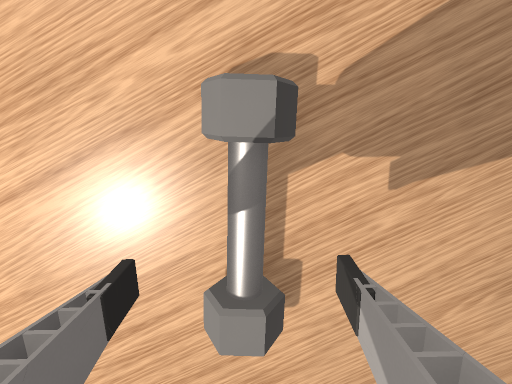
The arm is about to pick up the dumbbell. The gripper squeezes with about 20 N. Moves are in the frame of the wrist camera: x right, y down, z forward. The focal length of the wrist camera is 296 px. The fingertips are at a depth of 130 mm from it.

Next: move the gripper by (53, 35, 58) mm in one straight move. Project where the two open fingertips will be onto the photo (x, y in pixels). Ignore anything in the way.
(257, 307) and (395, 304)

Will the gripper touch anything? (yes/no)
yes

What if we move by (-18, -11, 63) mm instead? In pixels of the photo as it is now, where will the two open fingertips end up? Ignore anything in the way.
(149, 232) and (282, 230)

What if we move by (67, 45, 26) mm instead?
(283, 348) and (448, 345)

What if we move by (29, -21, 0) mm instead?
(204, 229) and (402, 225)

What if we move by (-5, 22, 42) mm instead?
(158, 294) and (307, 292)

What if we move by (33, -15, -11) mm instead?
(208, 248) and (425, 244)

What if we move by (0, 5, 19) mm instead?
(152, 275) and (325, 272)
